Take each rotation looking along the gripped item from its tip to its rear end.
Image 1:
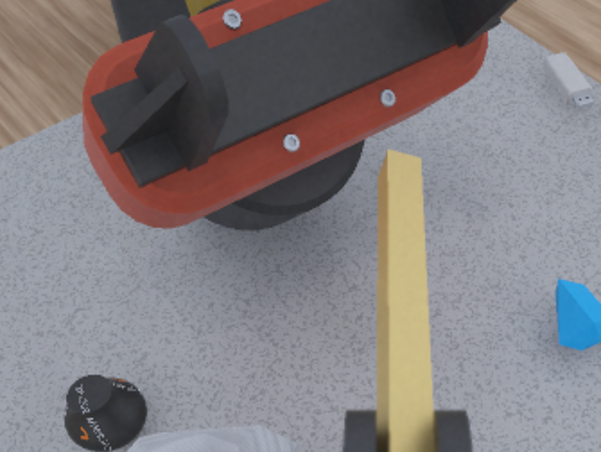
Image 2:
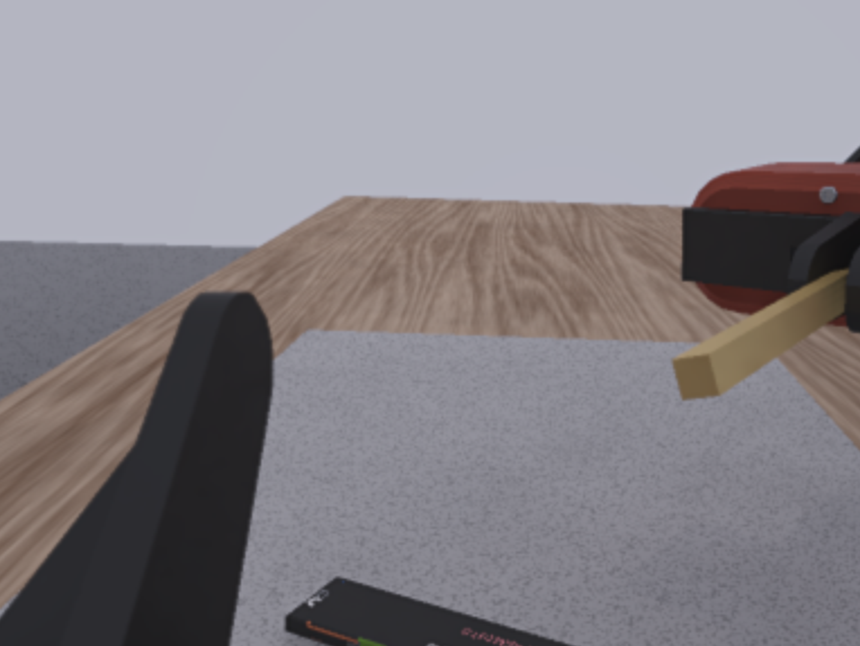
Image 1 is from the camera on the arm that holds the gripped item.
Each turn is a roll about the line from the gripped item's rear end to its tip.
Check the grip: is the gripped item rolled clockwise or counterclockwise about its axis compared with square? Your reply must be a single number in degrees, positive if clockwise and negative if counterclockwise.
-17

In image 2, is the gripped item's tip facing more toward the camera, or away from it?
Toward
